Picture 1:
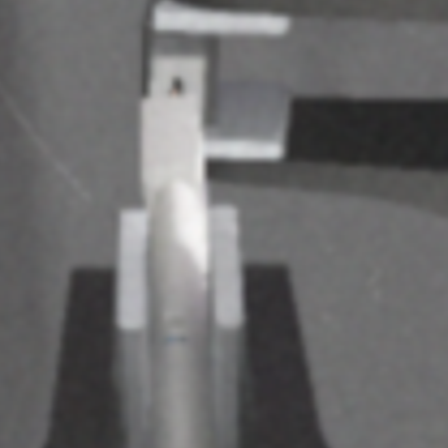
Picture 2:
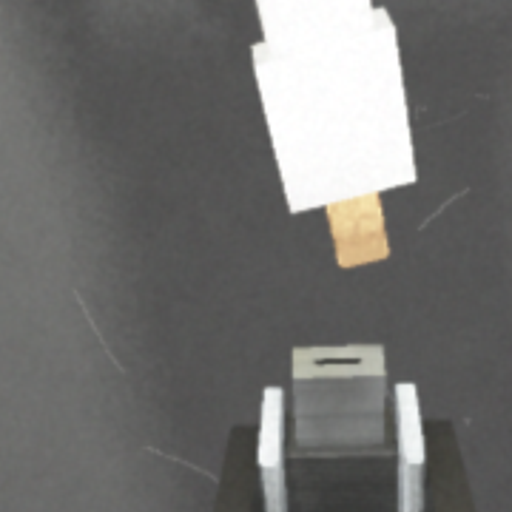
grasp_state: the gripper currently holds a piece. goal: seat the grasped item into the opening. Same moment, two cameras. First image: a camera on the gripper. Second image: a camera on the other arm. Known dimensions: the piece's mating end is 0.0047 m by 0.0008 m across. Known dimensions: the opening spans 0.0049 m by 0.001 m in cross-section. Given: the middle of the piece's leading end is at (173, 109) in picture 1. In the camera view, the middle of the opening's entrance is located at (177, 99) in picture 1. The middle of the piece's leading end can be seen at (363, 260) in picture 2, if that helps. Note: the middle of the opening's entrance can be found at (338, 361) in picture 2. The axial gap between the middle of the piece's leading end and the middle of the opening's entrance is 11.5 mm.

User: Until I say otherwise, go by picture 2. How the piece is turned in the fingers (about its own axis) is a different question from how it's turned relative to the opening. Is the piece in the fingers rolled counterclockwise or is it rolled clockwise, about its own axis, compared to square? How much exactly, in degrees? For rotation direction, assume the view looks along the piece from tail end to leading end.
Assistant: counterclockwise, 4°
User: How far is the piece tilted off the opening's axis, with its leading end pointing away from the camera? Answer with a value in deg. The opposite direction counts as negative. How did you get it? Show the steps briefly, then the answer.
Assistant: If it were straight, the piece would be seen about 61° from end-on
It's seen about 58° from end-on
Its tail end leans 61 - 58 = 3° toward the camera, so its leading end points away from the camera
=> +3
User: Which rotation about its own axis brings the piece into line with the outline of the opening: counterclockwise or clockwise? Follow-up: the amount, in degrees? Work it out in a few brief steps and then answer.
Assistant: Across its leading end, its midline runs from (340, 266) to (388, 254)
Matched to the opening, that would run from (339, 265) to (388, 256)
So it's rolled about 6° counterclockwise
=> clockwise, 6°
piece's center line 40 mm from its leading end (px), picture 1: (180, 356)
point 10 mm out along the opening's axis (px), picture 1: (173, 129)
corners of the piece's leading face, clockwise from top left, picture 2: (339, 264), (387, 252), (388, 256), (340, 269)
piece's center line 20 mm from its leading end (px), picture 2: (322, 50)
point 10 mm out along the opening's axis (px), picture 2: (335, 275)
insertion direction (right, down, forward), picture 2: [0.10, 0.76, 0.65]
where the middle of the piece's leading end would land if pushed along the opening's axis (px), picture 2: (364, 360)
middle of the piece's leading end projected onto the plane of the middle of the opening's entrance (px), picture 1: (177, 75)
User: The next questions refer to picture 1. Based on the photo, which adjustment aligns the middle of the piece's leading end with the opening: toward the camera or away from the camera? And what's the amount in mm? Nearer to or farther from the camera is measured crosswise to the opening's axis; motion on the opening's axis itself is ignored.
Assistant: away, 2.7 mm
